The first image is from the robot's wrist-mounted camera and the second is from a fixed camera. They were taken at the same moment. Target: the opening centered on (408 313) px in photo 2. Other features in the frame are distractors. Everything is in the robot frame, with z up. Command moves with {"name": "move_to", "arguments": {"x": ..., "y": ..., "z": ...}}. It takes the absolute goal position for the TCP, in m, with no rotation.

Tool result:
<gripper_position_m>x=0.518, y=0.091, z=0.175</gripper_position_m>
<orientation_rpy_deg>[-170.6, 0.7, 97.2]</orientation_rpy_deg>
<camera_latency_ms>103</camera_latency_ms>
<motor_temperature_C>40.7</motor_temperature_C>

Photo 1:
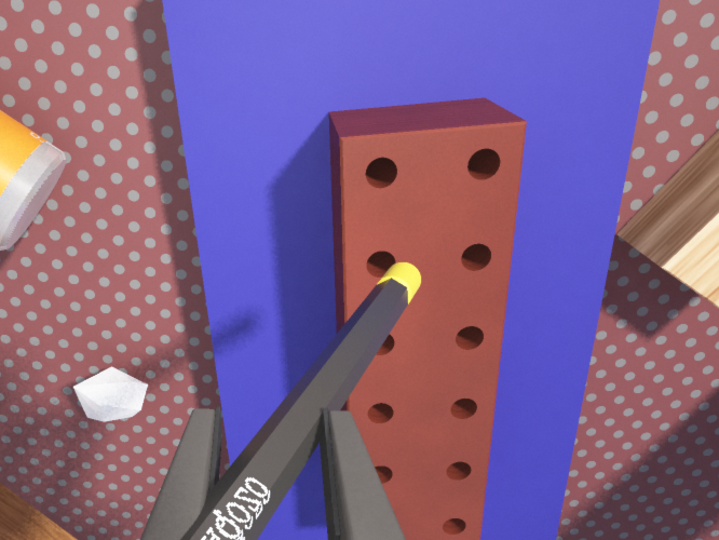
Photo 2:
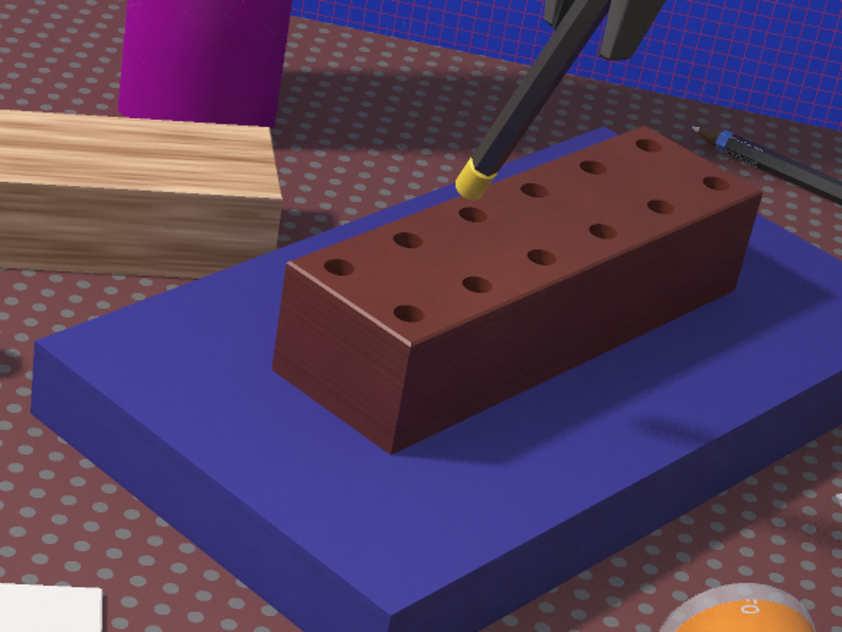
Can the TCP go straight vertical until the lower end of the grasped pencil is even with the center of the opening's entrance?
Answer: {"name": "move_to", "arguments": {"x": 0.518, "y": 0.091, "z": 0.136}}
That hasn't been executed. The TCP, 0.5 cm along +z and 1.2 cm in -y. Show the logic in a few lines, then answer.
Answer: Now at x=0.518, y=0.091, z=0.175
Move by x=0.000, y=-0.012, z=0.005
x: 0.518 + 0.000 = 0.518
y: 0.091 - 0.012 = 0.079
z: 0.175 + 0.005 = 0.180
=> {"name": "move_to", "arguments": {"x": 0.518, "y": 0.079, "z": 0.180}}
